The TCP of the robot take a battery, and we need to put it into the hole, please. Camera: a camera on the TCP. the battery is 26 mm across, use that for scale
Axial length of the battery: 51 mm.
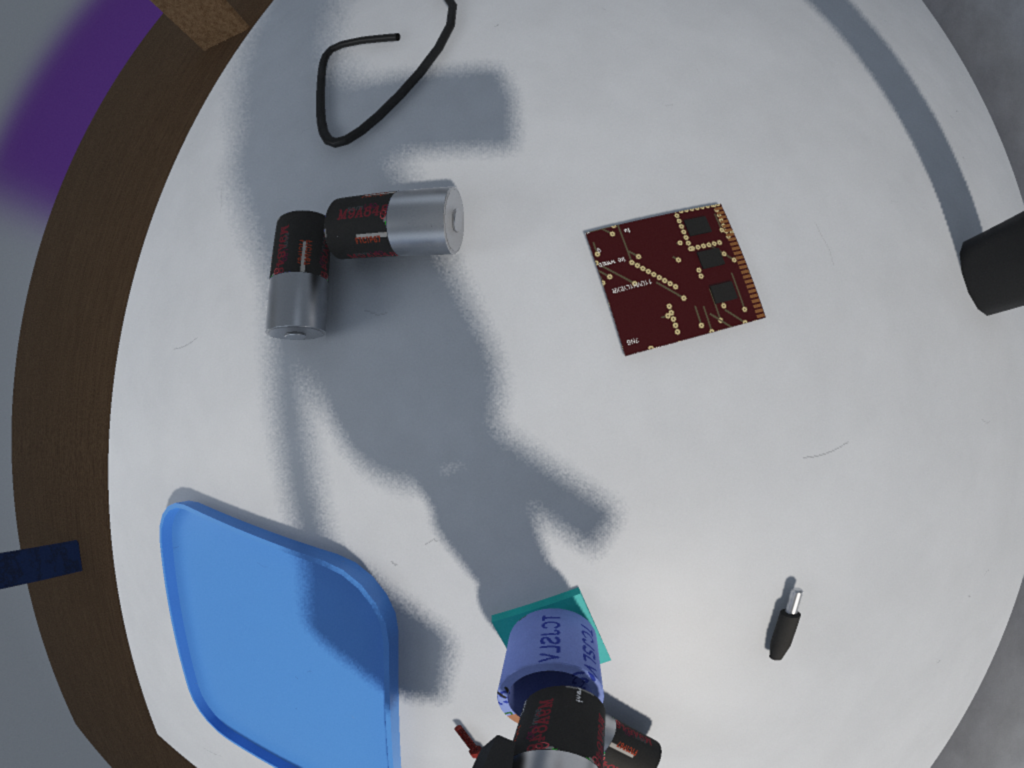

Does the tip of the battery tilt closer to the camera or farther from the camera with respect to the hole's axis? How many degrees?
farther, 2.4 degrees

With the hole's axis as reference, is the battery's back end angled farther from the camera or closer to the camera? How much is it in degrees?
closer, 2.4 degrees

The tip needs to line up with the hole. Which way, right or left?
left

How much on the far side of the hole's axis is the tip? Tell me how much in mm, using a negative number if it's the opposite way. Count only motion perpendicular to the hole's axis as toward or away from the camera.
2.0

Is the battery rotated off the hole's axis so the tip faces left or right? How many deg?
right, 5.8 degrees

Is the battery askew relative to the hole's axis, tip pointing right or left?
right

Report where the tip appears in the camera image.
[564, 713]

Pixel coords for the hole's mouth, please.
[550, 700]

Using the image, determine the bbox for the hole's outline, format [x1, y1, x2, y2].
[507, 670, 592, 725]

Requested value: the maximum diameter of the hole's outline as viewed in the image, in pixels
85 px

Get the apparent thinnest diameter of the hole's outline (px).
55 px

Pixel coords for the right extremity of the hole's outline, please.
[592, 699]

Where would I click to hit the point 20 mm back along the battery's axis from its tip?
[555, 757]

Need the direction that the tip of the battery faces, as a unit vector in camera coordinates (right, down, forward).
[0.21, 0.03, 0.98]

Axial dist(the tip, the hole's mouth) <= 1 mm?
no

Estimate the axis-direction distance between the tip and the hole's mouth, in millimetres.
4.6 mm

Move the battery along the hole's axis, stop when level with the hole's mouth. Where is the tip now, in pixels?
[564, 704]
